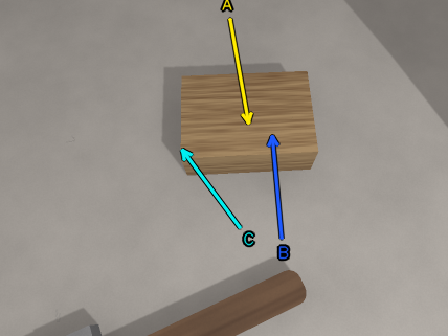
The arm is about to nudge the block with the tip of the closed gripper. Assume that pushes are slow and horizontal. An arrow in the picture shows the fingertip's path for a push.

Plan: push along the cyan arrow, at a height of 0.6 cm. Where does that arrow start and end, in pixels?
From (239, 227) to (182, 150)

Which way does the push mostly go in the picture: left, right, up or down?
up

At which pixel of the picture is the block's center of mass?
(247, 123)

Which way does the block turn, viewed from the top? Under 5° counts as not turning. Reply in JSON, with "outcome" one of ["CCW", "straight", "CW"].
{"outcome": "CW"}
